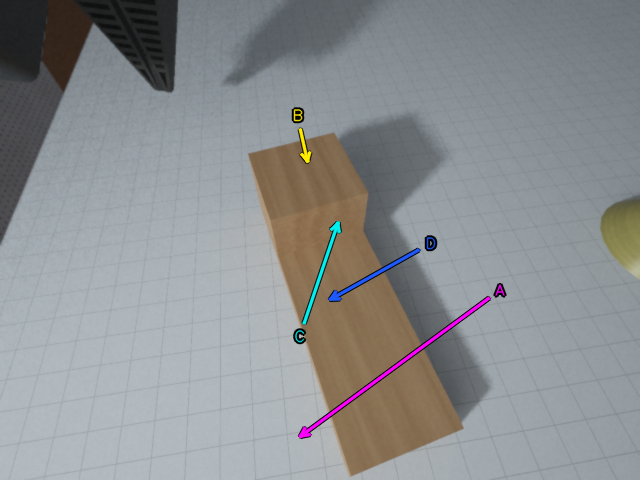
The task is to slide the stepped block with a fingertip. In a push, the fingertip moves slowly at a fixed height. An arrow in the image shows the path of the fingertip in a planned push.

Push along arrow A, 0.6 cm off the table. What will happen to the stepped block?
It slides, and turns clockwise by about 40° (seen from above).
